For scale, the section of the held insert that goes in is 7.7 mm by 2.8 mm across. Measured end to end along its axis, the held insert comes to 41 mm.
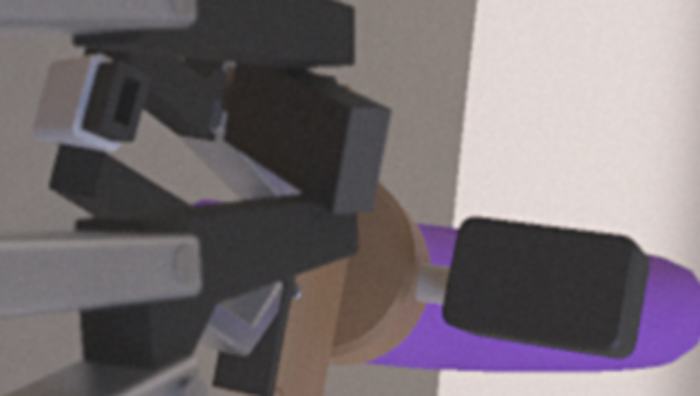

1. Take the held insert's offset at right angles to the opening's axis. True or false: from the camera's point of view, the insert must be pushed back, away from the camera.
False
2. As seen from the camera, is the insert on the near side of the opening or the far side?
far
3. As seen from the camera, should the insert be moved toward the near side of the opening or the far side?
near
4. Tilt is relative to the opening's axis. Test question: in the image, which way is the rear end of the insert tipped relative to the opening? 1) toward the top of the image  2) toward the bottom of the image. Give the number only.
2
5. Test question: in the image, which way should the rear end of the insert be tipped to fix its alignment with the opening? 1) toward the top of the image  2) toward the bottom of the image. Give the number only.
1
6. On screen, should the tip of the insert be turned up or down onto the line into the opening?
down
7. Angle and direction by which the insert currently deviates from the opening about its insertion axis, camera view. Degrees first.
18.6° counterclockwise
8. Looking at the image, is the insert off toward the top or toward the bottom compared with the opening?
It's off toward the top of the image.
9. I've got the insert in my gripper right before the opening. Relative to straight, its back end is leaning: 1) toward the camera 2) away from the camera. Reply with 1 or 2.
1
